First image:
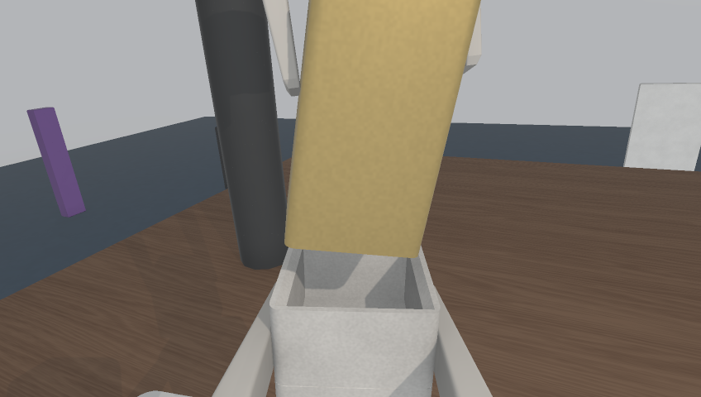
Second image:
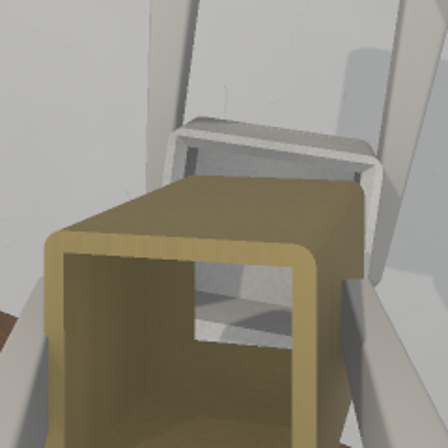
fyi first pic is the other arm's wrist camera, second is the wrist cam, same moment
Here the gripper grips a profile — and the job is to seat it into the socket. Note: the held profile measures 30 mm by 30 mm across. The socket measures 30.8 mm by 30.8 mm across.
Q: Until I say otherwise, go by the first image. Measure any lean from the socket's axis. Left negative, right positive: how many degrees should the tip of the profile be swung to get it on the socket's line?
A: 8°
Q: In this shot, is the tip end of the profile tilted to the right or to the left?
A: It's tilted to the left.
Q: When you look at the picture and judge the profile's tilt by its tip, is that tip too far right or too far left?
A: The tip is too far left.
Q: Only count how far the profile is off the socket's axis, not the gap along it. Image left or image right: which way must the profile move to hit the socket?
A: Image right
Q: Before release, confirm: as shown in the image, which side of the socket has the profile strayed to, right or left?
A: Left
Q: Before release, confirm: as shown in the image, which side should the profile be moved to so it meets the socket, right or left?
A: Right
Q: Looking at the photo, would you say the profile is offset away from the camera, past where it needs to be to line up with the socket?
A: Yes
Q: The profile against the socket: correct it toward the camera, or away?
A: toward the camera
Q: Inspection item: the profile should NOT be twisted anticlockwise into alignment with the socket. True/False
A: True
